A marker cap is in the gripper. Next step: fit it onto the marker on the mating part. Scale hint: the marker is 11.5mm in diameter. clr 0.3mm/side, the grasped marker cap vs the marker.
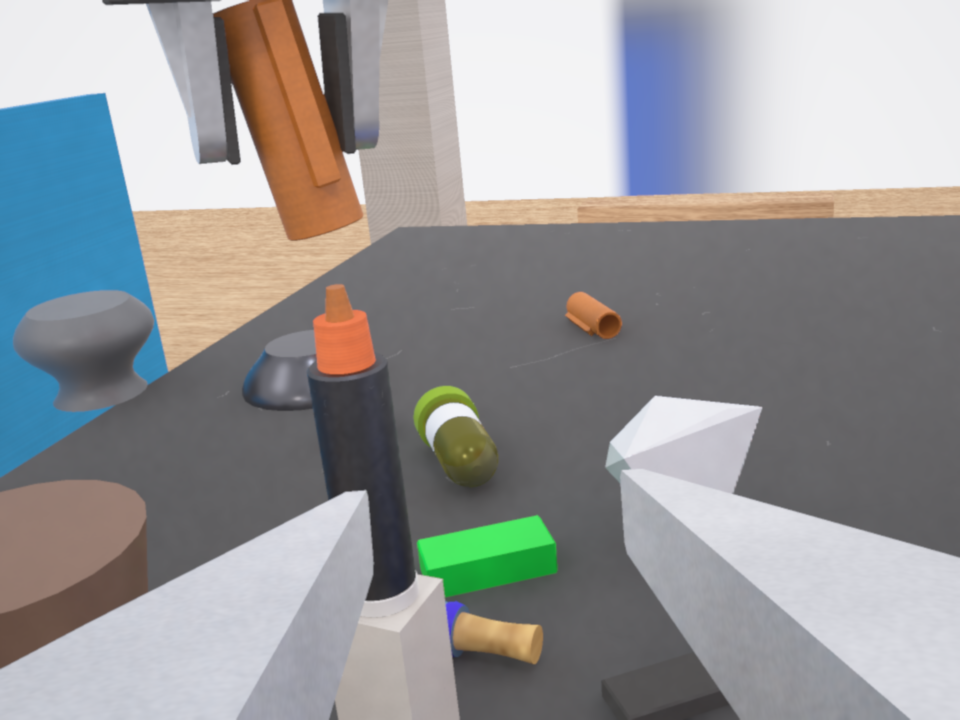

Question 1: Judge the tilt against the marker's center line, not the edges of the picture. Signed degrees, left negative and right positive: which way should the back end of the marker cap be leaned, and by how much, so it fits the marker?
+10°

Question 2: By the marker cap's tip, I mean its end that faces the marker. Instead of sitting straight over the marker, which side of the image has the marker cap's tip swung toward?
Right

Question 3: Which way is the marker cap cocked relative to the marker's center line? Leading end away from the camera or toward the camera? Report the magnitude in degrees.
4° toward

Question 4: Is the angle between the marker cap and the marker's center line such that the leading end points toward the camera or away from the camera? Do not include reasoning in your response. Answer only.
Toward
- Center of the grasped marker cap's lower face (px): (326, 228)
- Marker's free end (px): (335, 286)
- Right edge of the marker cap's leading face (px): (364, 216)
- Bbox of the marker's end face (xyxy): [326, 284, 343, 289]
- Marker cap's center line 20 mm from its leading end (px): (290, 123)
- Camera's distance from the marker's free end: 18.2 cm
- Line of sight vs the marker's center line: 75°
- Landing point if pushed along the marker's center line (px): (335, 287)
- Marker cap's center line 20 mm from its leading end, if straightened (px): (309, 119)
